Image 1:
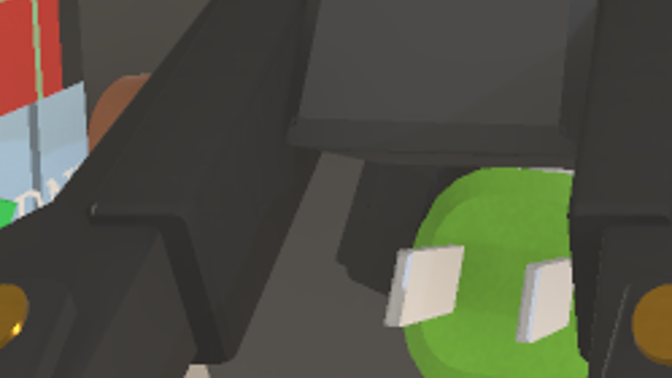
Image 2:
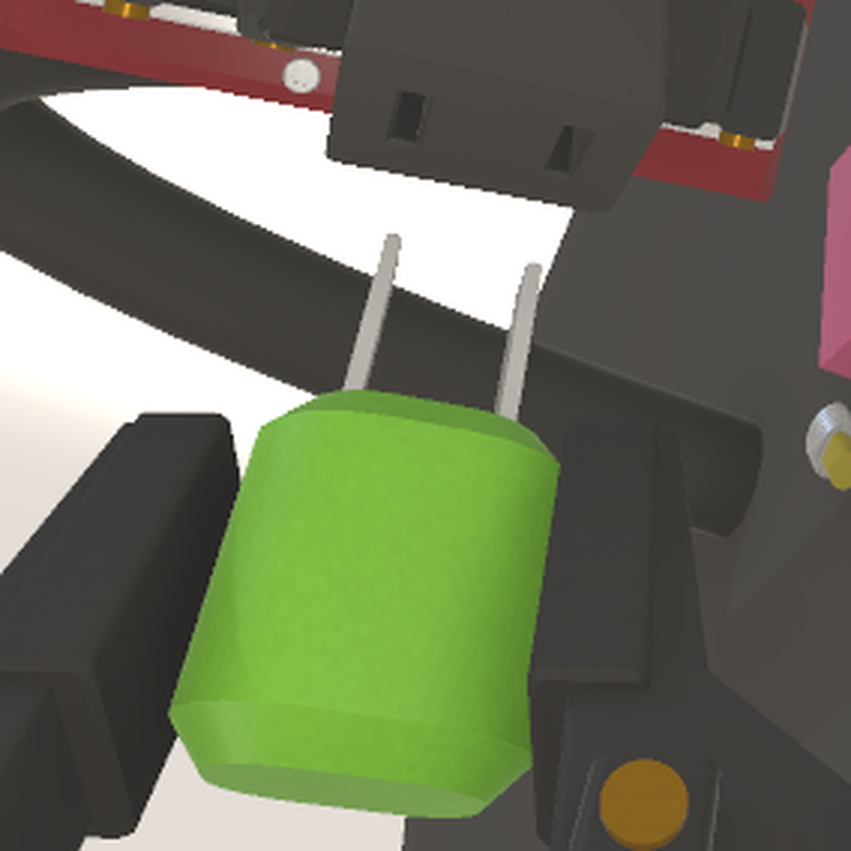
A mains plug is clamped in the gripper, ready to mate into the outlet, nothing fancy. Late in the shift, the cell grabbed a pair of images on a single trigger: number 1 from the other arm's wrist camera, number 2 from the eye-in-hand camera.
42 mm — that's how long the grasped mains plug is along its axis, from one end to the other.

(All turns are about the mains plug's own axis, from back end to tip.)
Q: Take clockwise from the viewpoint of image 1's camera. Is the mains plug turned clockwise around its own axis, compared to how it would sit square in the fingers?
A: No
